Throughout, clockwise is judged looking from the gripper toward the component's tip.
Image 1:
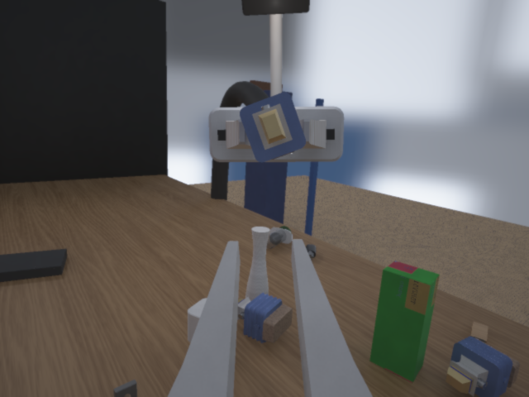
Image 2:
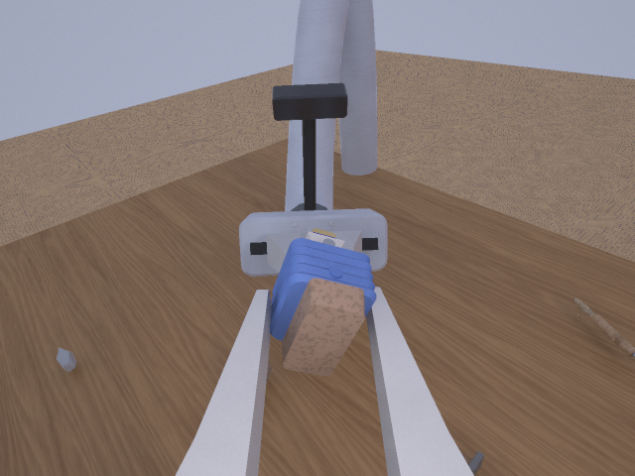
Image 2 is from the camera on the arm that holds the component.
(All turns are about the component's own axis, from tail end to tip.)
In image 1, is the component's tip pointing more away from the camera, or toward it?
toward

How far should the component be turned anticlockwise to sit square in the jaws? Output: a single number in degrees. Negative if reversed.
20

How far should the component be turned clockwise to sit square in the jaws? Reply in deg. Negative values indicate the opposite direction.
-20
